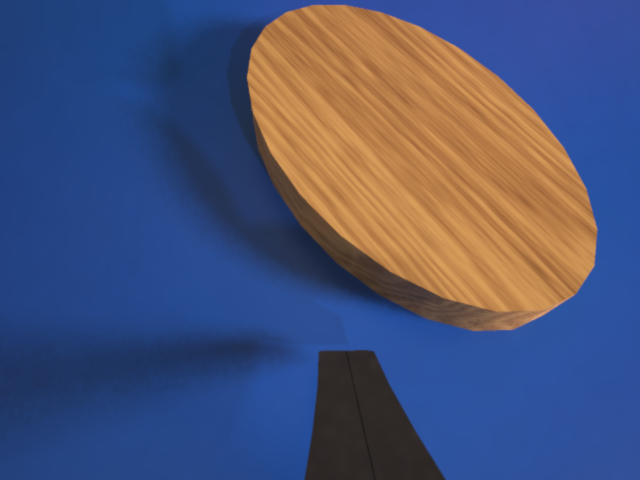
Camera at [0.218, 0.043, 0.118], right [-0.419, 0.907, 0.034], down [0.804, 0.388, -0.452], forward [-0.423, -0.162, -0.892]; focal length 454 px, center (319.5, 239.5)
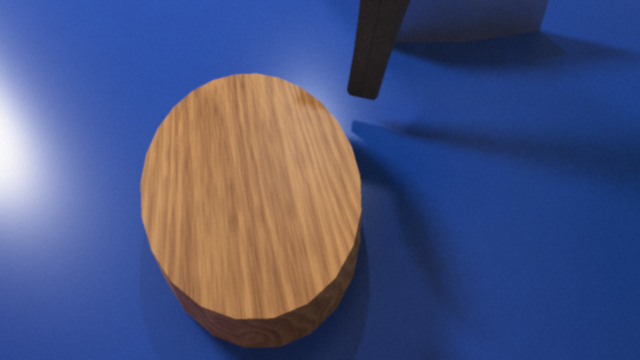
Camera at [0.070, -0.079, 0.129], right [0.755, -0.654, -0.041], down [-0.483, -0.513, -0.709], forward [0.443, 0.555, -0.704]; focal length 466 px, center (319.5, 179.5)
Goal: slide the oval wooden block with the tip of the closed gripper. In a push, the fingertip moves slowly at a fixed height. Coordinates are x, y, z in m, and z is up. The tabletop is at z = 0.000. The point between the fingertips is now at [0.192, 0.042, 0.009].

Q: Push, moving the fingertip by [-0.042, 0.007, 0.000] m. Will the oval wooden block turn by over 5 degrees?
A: Yes

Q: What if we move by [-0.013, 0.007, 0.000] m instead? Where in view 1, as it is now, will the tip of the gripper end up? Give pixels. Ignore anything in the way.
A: [391, 321]

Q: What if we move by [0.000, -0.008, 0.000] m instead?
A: [313, 343]
